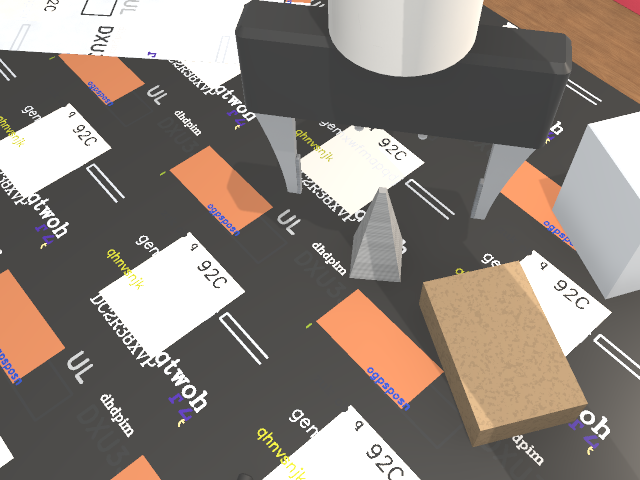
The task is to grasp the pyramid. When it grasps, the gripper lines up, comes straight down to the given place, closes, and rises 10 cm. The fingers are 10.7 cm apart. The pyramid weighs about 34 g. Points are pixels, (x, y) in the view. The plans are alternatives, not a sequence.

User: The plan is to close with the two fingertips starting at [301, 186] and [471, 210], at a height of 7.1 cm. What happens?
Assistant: It's held firmly, and lifts cleanly.

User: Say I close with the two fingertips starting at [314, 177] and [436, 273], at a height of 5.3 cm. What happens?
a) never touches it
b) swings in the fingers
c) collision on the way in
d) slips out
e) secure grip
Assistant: d

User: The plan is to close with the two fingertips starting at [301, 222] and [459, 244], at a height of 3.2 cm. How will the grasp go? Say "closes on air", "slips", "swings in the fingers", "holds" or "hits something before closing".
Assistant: holds

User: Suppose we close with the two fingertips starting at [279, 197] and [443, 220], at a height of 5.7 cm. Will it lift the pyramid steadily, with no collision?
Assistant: Yes.

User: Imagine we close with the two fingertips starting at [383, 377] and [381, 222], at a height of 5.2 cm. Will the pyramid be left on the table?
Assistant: Yes

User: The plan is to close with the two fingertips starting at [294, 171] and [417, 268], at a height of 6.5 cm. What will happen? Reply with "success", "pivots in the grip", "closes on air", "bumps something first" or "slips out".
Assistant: closes on air

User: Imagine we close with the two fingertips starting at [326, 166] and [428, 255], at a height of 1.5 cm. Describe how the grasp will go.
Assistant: A finger catches its edge, and pushes it aside.

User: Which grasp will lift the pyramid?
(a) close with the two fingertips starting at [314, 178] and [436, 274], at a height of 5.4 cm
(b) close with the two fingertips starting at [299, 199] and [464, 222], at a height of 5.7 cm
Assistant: (b)

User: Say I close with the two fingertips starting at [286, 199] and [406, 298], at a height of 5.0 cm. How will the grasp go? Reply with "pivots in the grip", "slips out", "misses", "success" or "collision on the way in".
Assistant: misses

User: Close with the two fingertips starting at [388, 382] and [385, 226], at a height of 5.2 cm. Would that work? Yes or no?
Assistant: No

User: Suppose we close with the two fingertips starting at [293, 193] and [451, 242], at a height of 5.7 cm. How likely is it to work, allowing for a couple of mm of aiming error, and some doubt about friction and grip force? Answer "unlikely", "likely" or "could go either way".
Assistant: could go either way

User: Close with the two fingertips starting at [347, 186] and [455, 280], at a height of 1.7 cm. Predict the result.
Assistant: A finger hits the sponge on the way in.
